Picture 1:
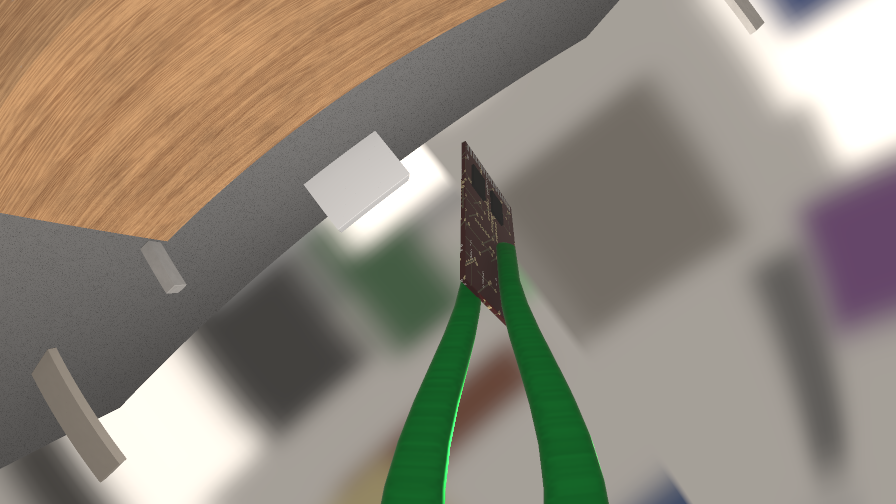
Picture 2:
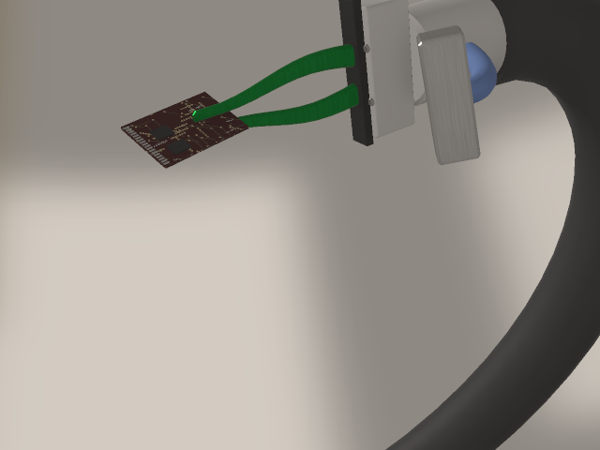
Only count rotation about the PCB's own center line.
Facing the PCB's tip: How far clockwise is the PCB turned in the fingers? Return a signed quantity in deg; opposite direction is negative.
25.2

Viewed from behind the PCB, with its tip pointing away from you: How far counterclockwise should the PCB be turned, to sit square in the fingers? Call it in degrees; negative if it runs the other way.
-25.2
